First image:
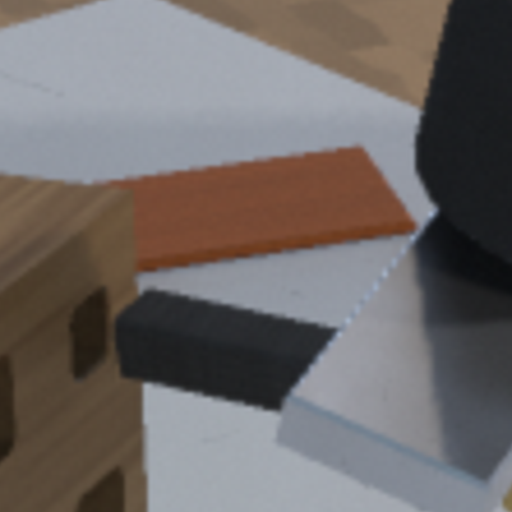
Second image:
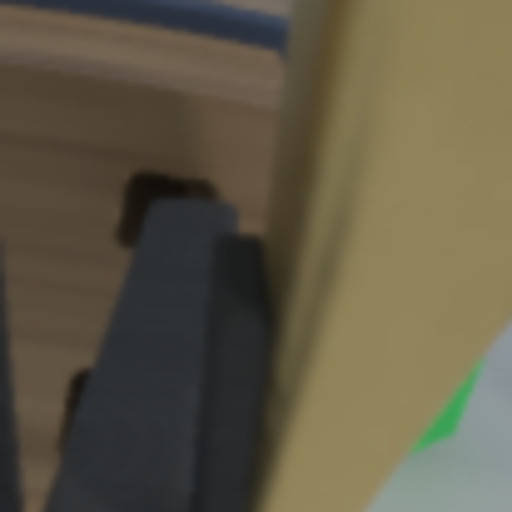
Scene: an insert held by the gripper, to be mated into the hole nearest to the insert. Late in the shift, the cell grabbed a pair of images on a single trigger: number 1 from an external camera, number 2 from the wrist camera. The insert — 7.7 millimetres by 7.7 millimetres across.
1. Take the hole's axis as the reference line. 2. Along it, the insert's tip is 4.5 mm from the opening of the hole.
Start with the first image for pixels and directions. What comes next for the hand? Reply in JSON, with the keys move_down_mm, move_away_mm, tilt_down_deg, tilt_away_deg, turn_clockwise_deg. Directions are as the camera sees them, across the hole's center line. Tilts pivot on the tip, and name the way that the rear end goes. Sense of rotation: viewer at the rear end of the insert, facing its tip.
{"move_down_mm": 0.8, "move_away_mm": -2.0, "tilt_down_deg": -4, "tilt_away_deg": 8, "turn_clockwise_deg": 11}
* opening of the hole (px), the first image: (90, 334)
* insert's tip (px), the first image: (137, 332)
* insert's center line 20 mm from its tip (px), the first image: (288, 366)
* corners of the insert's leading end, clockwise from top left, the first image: (110, 320), (152, 283), (163, 344), (121, 382)
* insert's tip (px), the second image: (193, 239)
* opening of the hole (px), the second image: (166, 216)
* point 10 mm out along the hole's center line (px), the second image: (173, 256)
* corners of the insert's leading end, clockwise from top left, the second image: (150, 196), (239, 202), (234, 281), (148, 275)
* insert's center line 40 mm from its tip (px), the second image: (140, 448)
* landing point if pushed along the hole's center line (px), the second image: (189, 222)
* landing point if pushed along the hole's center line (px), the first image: (100, 327)
